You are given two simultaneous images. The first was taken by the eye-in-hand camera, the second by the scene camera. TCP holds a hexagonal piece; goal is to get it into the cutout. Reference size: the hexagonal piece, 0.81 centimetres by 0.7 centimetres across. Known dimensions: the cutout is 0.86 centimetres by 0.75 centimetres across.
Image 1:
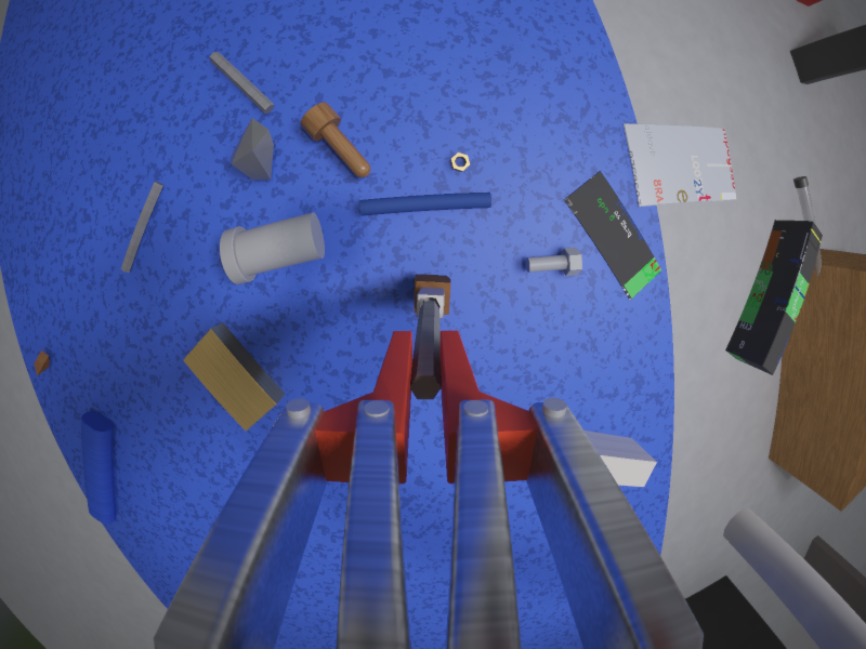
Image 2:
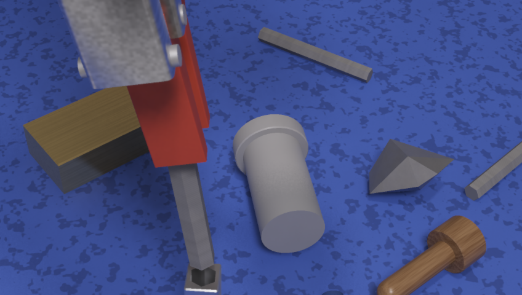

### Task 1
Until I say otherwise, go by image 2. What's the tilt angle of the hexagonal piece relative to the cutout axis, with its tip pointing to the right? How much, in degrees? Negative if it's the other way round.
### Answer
7
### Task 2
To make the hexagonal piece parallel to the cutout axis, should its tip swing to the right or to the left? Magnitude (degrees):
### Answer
Left, 7 degrees
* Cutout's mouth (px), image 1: (430, 306)
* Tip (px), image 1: (429, 309)
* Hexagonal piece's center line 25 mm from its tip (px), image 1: (428, 330)
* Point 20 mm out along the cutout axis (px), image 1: (427, 315)
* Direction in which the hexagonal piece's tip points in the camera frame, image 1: [0.01, -0.33, 0.94]
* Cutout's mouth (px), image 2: (202, 275)
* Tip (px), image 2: (202, 260)
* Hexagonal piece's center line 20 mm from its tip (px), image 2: (192, 212)
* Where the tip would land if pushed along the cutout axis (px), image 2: (202, 275)
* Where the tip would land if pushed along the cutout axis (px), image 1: (430, 306)
